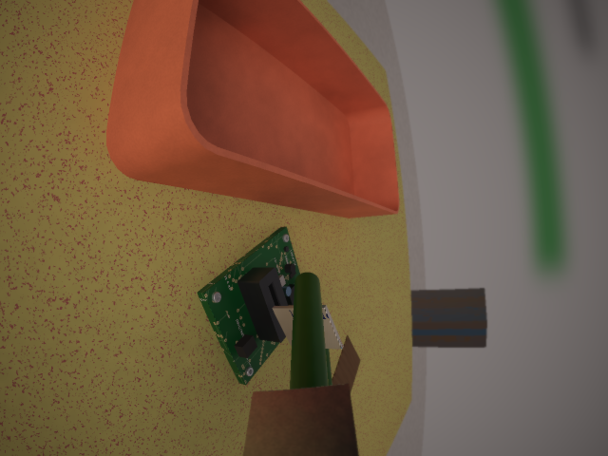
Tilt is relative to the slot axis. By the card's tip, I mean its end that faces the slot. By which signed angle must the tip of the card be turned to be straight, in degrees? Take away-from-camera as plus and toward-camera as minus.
-10°

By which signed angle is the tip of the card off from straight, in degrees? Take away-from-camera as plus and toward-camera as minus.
+10°

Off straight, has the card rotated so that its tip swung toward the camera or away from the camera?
Away from the camera

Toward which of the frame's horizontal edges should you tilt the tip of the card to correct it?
Toward the top edge

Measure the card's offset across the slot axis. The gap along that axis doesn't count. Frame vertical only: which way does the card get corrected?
Toward the top

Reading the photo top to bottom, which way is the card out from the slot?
Toward the bottom
